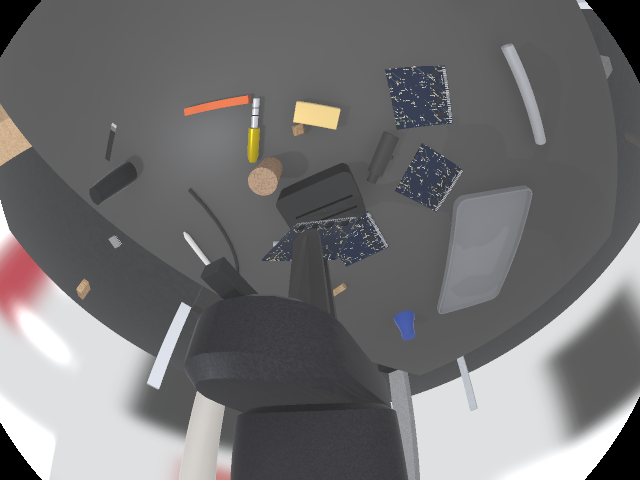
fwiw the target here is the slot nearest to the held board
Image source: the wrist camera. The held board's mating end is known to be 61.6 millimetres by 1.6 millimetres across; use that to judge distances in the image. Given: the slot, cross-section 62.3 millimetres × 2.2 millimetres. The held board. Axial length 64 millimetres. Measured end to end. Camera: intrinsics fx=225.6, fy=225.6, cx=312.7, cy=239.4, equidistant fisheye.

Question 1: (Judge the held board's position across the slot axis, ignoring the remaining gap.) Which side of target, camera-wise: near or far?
Far.

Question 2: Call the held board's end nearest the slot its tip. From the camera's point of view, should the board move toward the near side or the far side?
Toward the near side.

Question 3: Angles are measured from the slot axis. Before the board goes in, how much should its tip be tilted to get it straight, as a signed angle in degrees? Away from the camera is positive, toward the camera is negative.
-5°

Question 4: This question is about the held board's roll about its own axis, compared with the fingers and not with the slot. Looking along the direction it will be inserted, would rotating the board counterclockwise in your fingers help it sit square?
Yes

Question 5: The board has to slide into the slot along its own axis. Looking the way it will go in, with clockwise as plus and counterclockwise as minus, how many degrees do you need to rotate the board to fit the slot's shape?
-8°

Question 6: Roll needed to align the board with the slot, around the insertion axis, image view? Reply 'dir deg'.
ccw 8

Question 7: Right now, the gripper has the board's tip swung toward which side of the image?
Right

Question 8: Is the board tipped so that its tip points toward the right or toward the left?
Its tip points toward the right.

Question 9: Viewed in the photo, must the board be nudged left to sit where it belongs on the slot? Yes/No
Yes
